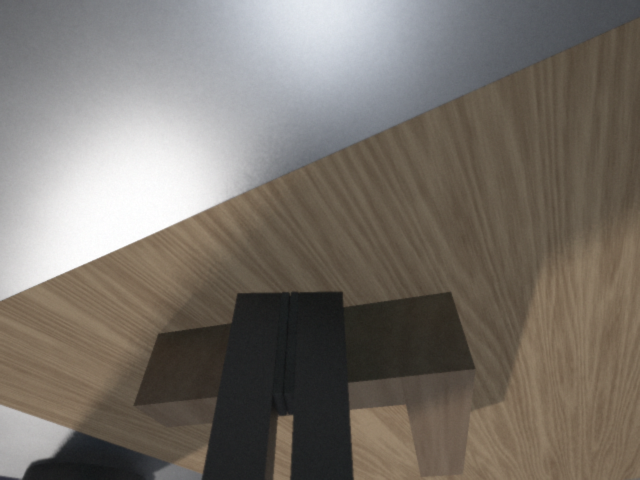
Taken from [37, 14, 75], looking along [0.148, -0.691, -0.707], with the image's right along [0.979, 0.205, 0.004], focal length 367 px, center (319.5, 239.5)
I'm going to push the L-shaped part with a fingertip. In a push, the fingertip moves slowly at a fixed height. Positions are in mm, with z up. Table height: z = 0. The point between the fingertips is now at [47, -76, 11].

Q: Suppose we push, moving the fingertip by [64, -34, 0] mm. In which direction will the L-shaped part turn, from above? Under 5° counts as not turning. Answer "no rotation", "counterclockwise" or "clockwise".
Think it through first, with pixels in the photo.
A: The push goes from [291, 304] to [440, 373].
In the photo, it goes mostly right.
The center of mass is at [372, 390]. Projected to the push's height, it's at [371, 383].
The push's line passes above the center of mass.
Pushing right, above the center of mass, turns it clockwise.
Answer: clockwise

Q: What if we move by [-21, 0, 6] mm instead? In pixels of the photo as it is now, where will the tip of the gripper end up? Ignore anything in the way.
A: [216, 312]
